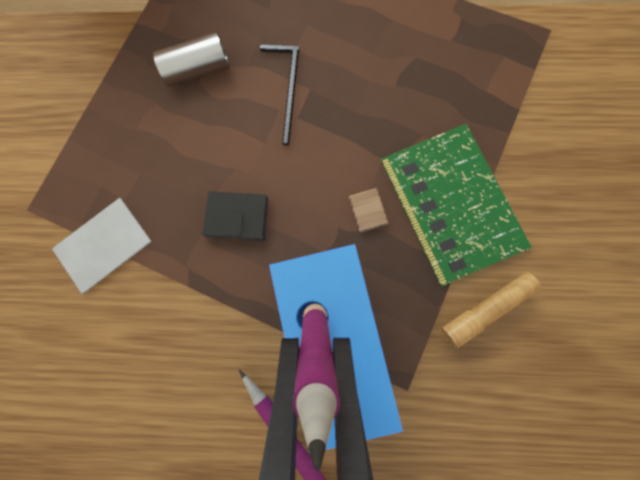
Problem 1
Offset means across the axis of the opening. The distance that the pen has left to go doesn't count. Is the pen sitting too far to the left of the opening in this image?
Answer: No
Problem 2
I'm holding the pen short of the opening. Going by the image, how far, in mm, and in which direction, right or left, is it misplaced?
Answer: 1 mm, right
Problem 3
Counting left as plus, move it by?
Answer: 1 mm
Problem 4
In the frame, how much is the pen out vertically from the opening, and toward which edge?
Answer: 1 mm, toward the top edge
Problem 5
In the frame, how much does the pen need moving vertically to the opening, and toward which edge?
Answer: 1 mm, toward the bottom edge
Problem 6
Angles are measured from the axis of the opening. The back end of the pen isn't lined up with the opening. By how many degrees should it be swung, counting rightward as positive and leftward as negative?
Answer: -3.8°
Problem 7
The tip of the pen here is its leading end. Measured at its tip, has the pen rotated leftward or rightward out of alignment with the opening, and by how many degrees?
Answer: Leftward, 3.8°
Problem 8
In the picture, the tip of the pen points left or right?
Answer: left
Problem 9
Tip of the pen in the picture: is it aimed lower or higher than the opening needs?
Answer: higher
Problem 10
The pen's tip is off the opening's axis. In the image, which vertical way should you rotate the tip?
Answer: Down
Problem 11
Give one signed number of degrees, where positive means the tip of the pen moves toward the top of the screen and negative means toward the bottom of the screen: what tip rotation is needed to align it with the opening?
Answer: -11.3
